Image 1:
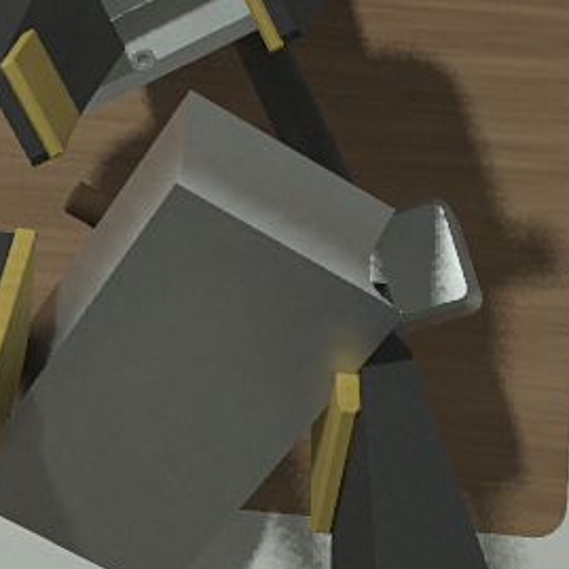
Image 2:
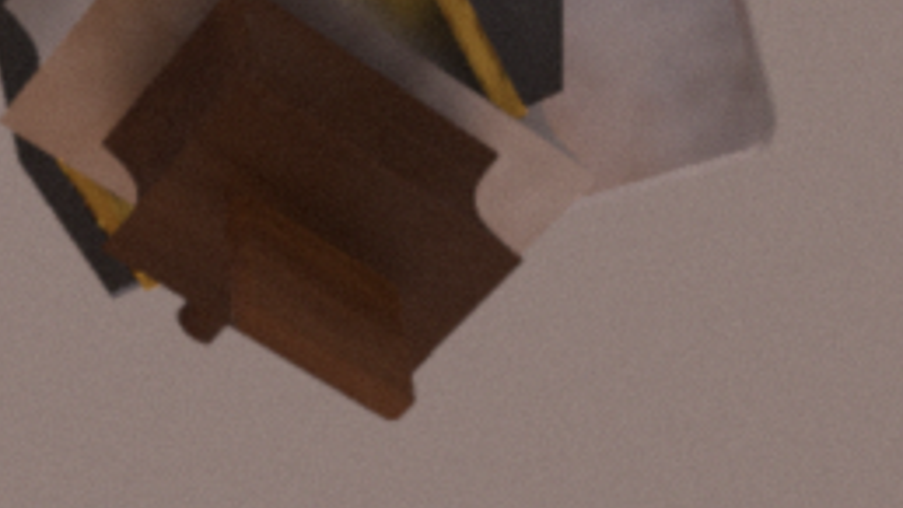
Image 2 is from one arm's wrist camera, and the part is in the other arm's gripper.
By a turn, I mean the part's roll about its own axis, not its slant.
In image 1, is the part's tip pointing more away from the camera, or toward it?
Away
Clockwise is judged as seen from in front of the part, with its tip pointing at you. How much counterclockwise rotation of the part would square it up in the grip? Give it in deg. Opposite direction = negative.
-25
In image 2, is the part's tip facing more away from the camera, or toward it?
Toward
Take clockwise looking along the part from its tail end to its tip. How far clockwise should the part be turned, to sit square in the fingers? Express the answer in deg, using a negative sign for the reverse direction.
-25
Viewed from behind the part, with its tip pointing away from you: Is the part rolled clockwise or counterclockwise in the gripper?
Clockwise
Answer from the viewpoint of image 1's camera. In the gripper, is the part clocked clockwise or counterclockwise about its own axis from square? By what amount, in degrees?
25° clockwise
